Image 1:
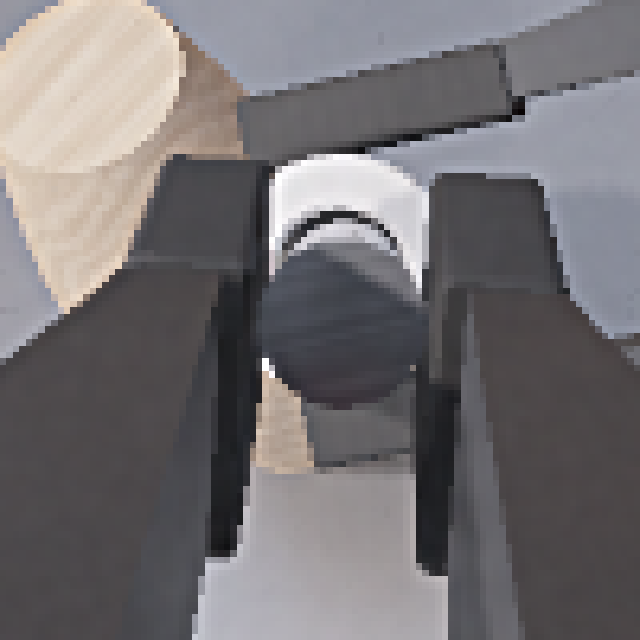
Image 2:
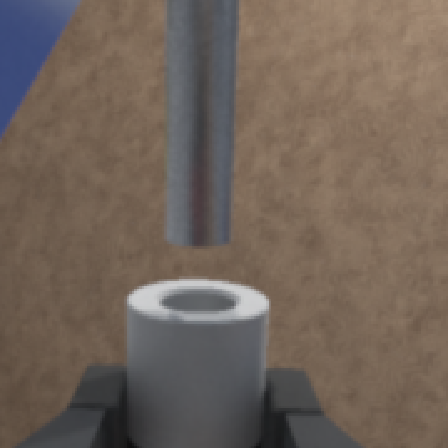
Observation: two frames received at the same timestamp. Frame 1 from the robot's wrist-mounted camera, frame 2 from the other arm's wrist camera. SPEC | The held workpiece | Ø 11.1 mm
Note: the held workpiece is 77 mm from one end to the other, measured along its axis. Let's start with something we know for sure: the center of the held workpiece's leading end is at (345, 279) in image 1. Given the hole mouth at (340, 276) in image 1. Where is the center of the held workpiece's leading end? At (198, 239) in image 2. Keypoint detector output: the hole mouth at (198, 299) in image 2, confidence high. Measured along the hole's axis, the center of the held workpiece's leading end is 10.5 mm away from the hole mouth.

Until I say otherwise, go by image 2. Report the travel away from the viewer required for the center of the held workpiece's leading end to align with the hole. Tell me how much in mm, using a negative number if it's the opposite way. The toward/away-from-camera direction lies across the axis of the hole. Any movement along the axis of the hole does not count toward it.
0.5

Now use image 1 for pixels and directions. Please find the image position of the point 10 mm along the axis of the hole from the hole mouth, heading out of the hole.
(340, 279)

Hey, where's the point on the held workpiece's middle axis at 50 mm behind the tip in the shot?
(343, 304)

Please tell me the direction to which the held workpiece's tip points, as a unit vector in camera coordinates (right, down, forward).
[0.04, -0.03, 1.00]

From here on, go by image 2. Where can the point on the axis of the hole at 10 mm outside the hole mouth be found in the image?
(199, 241)

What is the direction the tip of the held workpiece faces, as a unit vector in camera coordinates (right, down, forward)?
[-0.01, 0.92, 0.39]

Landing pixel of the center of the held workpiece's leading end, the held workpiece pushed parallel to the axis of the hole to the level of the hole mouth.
(197, 300)

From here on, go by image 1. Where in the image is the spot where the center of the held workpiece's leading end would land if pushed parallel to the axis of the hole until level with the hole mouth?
(345, 276)
